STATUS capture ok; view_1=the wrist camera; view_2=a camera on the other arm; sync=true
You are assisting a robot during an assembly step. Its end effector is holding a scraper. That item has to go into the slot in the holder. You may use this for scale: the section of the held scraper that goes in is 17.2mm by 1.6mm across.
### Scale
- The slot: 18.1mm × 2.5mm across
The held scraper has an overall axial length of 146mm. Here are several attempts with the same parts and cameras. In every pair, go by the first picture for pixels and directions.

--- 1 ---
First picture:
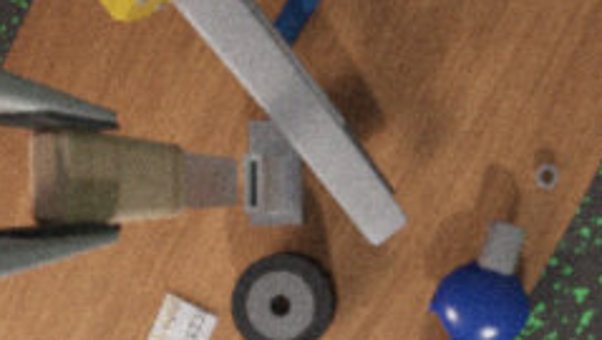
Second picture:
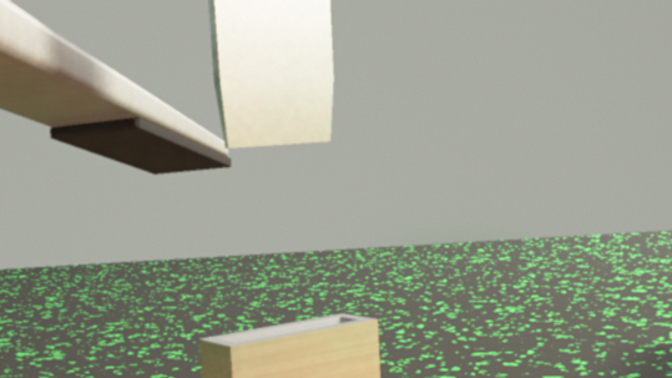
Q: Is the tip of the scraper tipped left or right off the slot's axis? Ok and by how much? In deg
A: 0 degrees

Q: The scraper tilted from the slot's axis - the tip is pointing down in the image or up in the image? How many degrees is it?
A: 0 degrees

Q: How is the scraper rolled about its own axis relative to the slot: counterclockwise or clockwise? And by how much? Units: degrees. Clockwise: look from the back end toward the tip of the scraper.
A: 0 degrees

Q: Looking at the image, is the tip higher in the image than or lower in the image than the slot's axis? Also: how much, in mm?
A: 0.0 mm

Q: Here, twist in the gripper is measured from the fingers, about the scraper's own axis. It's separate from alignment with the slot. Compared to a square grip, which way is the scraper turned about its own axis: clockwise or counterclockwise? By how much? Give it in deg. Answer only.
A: 0 degrees
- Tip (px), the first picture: (237,182)
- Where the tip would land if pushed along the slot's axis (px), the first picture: (253,183)

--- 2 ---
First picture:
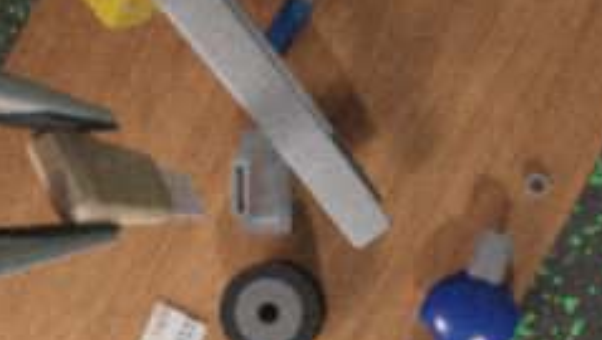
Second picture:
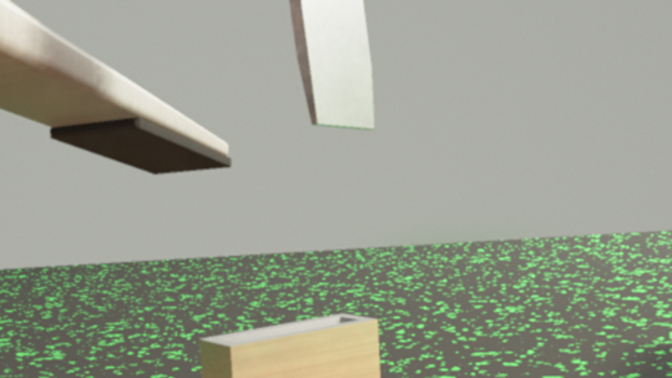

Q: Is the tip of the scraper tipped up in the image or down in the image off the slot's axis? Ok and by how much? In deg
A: Down, 1 degree

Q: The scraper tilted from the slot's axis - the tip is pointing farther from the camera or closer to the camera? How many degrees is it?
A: Farther, 8 degrees

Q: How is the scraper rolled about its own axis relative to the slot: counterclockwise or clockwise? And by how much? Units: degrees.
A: Counterclockwise, 26 degrees

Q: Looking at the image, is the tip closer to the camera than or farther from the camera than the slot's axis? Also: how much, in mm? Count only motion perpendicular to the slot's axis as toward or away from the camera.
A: Farther, 8.1 mm

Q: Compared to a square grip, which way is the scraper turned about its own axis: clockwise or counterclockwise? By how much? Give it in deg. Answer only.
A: Counterclockwise, 26 degrees
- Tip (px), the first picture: (198,196)
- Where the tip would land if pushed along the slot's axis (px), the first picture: (219,198)

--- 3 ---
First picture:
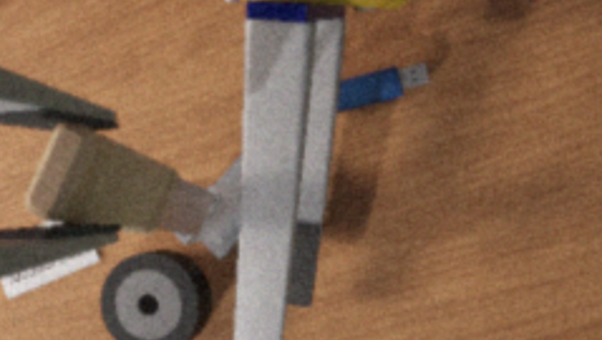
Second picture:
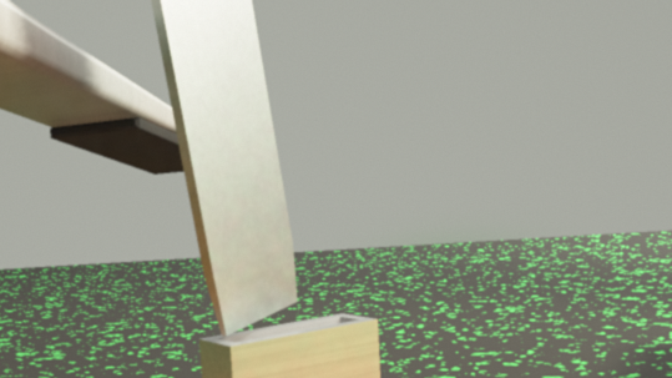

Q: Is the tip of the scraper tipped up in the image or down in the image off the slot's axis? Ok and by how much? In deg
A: Down, 5 degrees

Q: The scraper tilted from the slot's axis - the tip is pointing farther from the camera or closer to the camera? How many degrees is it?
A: Farther, 6 degrees

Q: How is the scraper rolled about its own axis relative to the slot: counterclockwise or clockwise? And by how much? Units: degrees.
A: Counterclockwise, 19 degrees

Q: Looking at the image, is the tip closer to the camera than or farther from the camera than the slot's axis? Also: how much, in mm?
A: Closer, 3.8 mm

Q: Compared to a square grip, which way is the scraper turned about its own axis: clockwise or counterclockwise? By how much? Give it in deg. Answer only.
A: Clockwise, 25 degrees
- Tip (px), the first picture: (206,214)
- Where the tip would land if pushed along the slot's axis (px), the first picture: (207,214)

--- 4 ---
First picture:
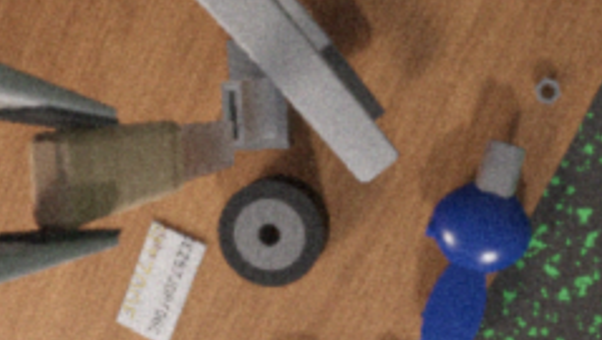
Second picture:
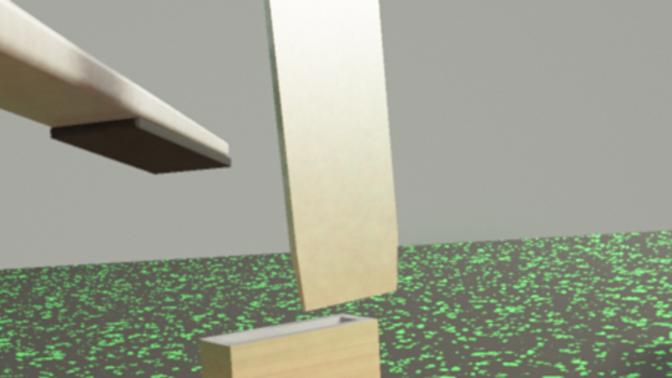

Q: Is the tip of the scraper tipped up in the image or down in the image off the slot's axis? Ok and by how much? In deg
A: Down, 2 degrees

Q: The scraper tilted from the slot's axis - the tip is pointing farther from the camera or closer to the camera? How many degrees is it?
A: Farther, 1 degree

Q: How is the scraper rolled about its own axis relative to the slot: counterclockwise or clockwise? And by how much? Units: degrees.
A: 0 degrees

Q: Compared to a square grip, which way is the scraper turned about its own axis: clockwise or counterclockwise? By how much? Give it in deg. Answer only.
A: 0 degrees
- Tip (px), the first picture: (232,142)
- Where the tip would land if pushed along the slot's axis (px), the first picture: (234,141)

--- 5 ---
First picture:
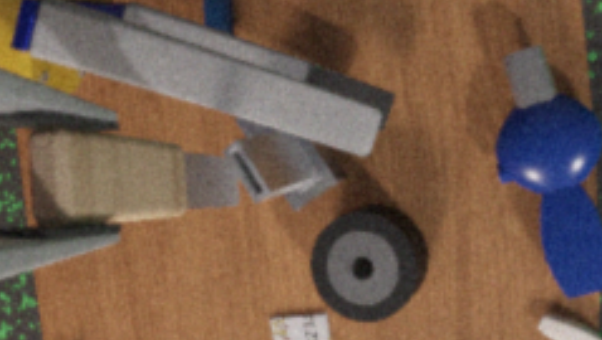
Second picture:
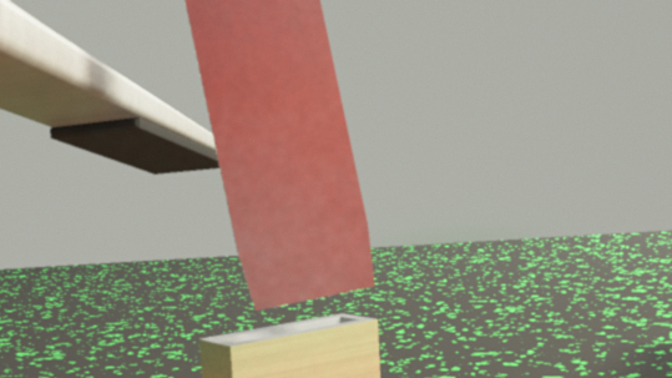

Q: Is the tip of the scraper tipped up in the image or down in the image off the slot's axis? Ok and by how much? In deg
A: Down, 5 degrees

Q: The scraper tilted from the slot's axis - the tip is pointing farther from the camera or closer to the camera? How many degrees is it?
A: Farther, 13 degrees

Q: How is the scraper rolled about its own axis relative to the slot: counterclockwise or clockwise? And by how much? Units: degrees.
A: Clockwise, 29 degrees

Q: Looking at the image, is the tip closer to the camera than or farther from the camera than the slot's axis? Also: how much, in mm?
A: Farther, 2.7 mm

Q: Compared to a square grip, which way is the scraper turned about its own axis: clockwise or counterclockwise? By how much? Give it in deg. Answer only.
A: Counterclockwise, 3 degrees
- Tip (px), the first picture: (237,182)
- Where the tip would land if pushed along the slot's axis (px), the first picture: (242,180)
